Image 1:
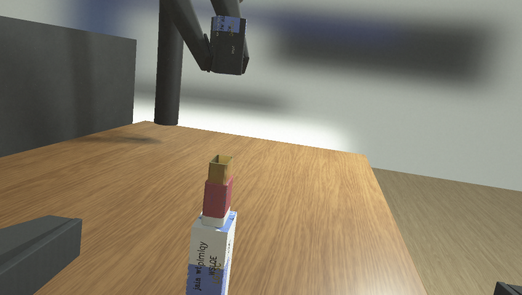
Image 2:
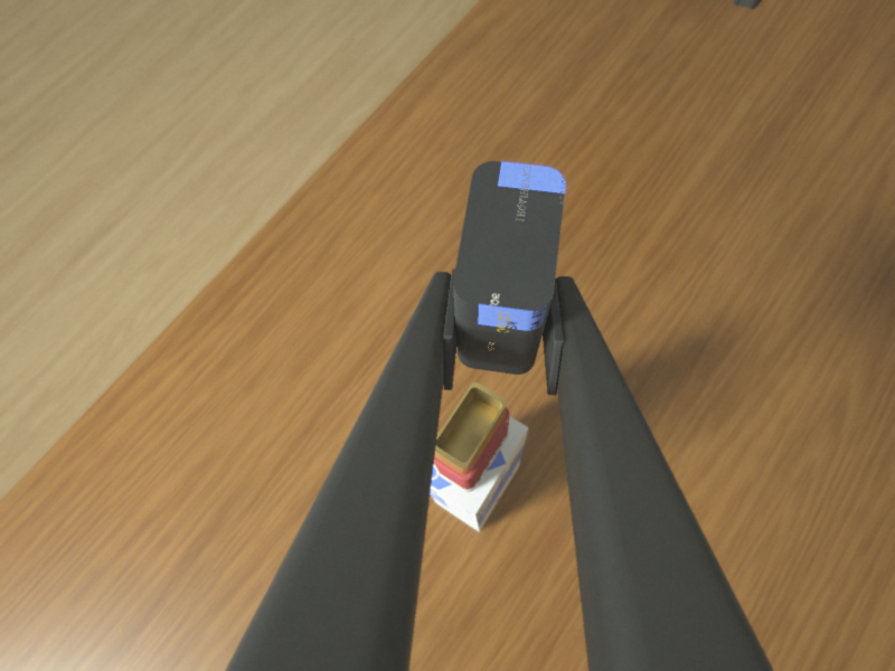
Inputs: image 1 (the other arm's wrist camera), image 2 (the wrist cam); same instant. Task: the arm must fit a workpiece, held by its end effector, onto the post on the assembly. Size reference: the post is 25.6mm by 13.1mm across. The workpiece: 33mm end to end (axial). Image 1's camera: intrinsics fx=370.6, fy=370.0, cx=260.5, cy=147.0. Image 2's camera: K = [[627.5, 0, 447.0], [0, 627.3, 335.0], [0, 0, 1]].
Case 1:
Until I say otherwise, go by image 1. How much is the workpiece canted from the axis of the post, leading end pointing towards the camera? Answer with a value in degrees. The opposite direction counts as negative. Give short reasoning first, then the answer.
If it were straight, the workpiece would be seen about 88° from end-on
It's seen about 86° from end-on
Its upper end leans 88 - 86 = 2° towards the camera, so its leading end points away from the camera
Final answer: -2
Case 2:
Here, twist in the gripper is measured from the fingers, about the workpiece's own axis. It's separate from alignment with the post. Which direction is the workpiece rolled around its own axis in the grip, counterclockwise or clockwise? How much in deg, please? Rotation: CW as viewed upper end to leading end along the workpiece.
clockwise, 6°
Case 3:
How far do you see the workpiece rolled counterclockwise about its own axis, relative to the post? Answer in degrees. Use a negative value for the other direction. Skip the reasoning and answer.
24
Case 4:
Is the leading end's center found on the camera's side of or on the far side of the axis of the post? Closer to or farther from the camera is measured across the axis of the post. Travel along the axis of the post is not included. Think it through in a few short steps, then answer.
Image 1: leading end at (224, 72), post at (221, 159)
Image 2: leading end at (502, 310), post at (469, 424)
Let g be the gap along the axis, d the offset away from image 1's camera, and s the offset to the right in image 1
s ≈ -4.5 mm
In image 1 it looks 55.9 mm out along the axis: 0.97 g + 0.26 d = 55.9
In image 2 it looks 24.2 mm out along the axis: 0.23 g - 0.85 d + 0.48 s = 24.2
Solving: g = 61.5 mm, d = -14.4 mm
Final answer: camera's side
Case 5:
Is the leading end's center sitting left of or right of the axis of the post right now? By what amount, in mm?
left, 4.5 mm
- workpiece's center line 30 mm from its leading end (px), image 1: (228, 23)
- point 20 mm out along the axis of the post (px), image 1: (224, 132)
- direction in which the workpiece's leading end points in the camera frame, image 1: [-0.11, 0.96, 0.25]
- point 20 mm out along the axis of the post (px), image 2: (466, 408)
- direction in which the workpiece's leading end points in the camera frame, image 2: [0.04, 0.38, 0.92]
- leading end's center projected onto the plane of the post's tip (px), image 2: (499, 387)
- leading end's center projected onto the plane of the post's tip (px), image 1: (214, 164)
